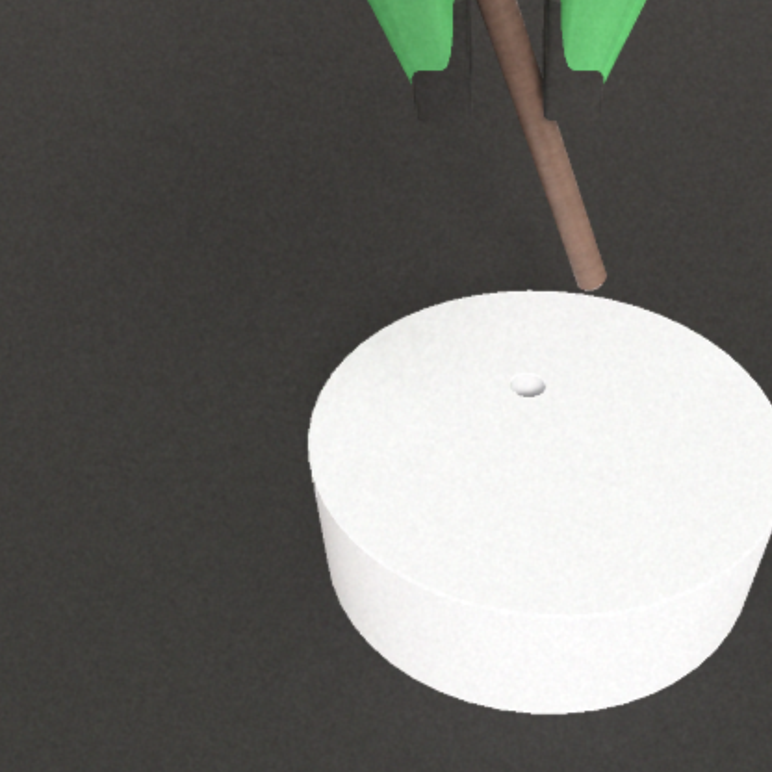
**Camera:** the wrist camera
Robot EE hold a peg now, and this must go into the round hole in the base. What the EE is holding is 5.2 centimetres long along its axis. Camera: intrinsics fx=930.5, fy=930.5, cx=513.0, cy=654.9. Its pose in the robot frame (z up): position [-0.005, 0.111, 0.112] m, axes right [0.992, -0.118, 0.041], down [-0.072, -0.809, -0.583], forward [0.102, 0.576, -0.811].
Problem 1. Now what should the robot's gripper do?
Swing the peg's top 24° to the right, pivoting on its leading end. Shift the peg 8.7 mm to the left and 20.8 mm toward the viewer. Then push it straight in.

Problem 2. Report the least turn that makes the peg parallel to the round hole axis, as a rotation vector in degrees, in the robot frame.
[5, 23, 0]

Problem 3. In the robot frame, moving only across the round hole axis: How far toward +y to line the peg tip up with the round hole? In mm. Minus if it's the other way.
-18.6

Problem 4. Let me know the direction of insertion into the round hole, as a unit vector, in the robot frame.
[0.00, 0.00, -1.00]

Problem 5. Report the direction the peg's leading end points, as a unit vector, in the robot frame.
[0.39, -0.08, -0.92]

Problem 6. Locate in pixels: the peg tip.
(593, 284)

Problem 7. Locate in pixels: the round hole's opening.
(527, 384)

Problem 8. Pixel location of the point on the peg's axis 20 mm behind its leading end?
(552, 164)

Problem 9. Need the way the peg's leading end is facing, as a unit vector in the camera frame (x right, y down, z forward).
[0.36, 0.57, 0.74]

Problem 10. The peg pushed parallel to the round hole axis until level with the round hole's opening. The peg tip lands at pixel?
(590, 308)

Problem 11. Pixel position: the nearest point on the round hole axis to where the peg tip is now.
(529, 360)

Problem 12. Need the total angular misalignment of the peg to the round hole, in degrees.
24°
